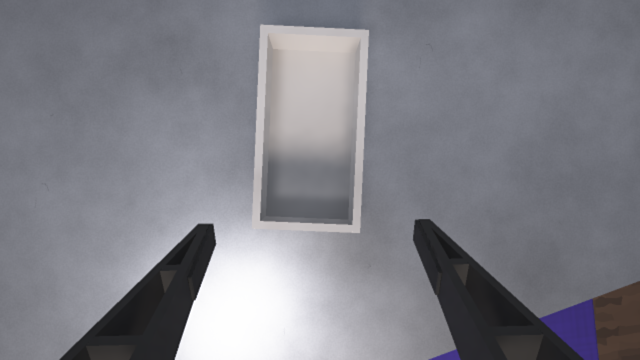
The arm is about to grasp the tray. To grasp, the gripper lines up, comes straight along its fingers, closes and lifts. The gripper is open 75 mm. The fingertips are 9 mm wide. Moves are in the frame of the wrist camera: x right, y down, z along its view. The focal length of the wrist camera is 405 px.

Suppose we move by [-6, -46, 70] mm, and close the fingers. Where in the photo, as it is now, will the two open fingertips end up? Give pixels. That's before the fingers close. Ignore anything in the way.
[237, 132] and [373, 130]

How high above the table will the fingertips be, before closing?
11 mm

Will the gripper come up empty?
No

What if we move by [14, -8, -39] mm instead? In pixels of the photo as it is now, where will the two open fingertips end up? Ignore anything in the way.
[228, 222] and [495, 217]

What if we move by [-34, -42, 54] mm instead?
[175, 138] and [322, 135]

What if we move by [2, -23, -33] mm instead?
[193, 170] and [445, 166]

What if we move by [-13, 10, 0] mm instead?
[180, 260] and [379, 256]

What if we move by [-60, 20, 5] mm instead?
[64, 283] and [257, 279]

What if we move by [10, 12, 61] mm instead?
[263, 240] and [405, 237]

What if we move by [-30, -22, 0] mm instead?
[136, 175] and [335, 171]
